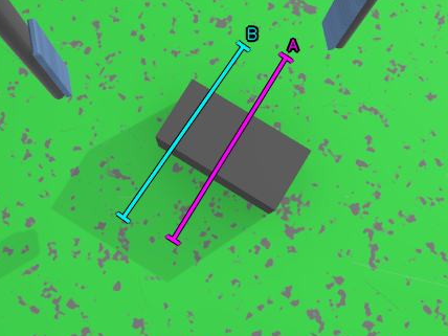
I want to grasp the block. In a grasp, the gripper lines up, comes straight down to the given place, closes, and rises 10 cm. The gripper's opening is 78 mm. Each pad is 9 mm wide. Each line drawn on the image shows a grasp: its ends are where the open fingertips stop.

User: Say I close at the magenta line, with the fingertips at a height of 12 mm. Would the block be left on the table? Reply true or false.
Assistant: false
